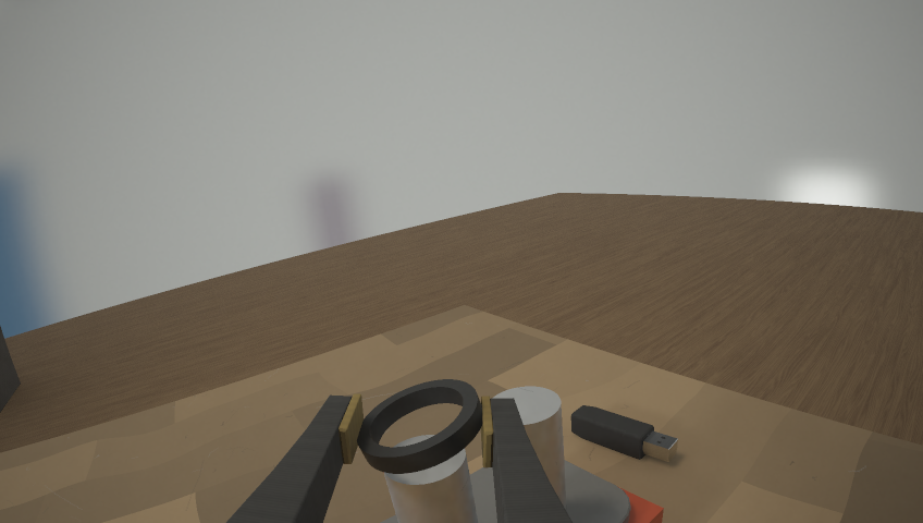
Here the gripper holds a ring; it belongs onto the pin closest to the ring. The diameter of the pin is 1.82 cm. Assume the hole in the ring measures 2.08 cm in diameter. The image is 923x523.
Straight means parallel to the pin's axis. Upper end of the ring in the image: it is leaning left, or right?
left

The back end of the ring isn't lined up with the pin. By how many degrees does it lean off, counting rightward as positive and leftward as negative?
-11°

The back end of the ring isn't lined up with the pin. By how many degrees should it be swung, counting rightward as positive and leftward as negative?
+11°

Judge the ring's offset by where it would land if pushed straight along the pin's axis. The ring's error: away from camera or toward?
Away from the camera.

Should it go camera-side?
Yes.

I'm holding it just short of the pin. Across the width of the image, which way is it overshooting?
To the right.

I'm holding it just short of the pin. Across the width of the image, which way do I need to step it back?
To the left.
